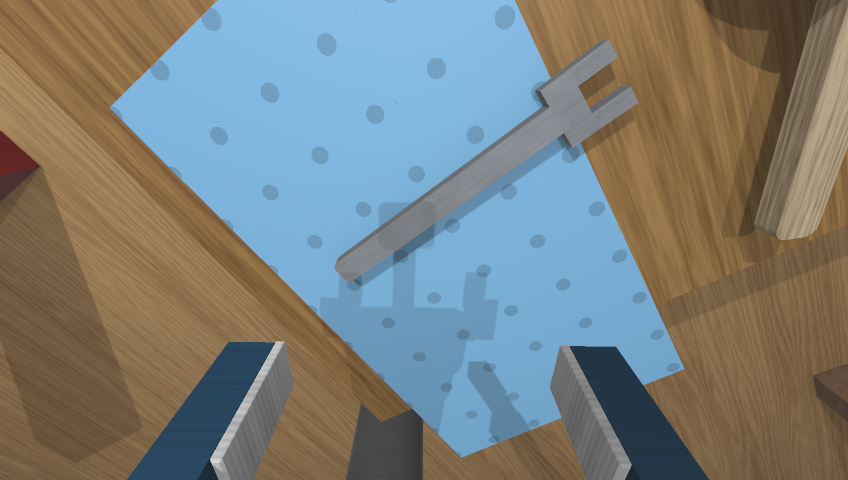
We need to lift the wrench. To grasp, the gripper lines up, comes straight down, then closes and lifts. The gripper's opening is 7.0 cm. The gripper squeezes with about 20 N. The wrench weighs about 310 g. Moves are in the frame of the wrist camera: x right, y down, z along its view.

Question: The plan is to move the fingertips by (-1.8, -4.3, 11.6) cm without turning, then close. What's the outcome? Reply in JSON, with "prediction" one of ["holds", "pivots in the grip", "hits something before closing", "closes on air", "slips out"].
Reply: {"prediction": "closes on air"}

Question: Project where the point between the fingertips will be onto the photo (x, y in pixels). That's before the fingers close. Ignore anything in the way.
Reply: (393, 224)

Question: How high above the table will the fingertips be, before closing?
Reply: 1.9 cm
